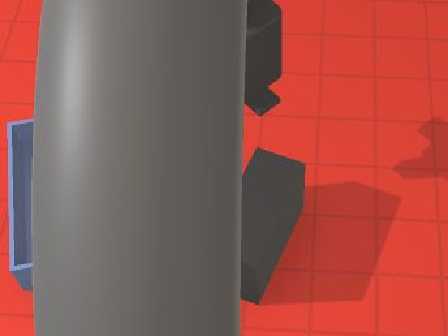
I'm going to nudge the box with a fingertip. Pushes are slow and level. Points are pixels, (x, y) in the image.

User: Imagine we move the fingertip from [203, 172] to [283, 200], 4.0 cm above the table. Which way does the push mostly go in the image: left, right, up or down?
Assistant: right

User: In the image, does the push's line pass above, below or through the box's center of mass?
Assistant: Above it

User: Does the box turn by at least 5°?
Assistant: Yes
